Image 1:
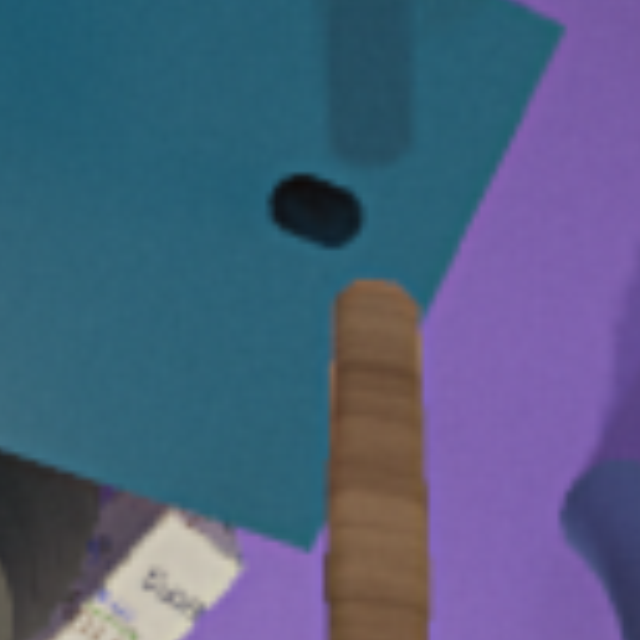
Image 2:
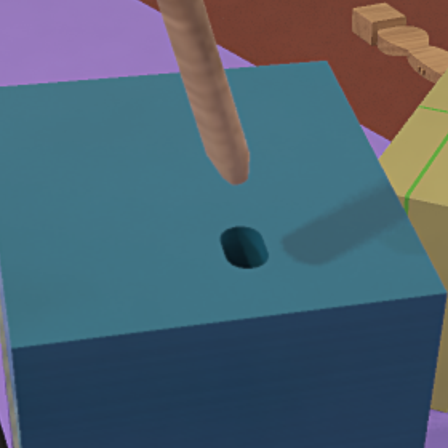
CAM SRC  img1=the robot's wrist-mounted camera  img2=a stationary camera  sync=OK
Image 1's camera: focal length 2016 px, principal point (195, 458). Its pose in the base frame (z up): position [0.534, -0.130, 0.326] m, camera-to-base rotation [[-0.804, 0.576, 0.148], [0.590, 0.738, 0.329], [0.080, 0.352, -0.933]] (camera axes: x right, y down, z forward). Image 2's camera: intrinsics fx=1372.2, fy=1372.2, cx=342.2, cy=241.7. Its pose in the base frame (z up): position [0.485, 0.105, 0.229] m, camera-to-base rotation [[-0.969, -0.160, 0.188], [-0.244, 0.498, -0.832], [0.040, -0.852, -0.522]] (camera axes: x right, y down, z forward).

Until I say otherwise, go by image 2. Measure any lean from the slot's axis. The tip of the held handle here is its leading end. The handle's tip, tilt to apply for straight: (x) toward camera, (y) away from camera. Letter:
y
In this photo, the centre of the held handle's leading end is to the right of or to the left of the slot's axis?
Left
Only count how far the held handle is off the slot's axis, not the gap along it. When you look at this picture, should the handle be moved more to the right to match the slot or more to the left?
right
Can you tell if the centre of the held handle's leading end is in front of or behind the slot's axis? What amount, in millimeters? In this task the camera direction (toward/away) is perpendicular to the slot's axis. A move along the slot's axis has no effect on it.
In front, 4 mm
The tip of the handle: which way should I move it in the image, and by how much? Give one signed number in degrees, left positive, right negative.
17°
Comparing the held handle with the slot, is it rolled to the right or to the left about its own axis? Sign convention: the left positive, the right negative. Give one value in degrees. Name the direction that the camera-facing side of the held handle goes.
-16
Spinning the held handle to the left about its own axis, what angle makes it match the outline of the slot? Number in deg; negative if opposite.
+16
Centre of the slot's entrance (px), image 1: (316, 211)
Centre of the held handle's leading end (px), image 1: (376, 292)
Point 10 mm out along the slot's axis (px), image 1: (339, 237)
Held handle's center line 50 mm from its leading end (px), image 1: (377, 588)
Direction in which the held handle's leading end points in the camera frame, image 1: [0.07, -0.55, 0.83]
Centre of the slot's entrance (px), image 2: (244, 247)
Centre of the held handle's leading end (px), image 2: (235, 176)
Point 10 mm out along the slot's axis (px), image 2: (245, 195)
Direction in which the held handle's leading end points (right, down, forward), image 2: [0.22, 0.82, 0.53]
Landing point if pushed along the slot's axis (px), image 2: (232, 263)
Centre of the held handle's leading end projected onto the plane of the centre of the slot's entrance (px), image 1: (337, 245)
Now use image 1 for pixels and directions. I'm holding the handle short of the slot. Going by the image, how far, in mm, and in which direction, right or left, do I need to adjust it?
2 mm, left
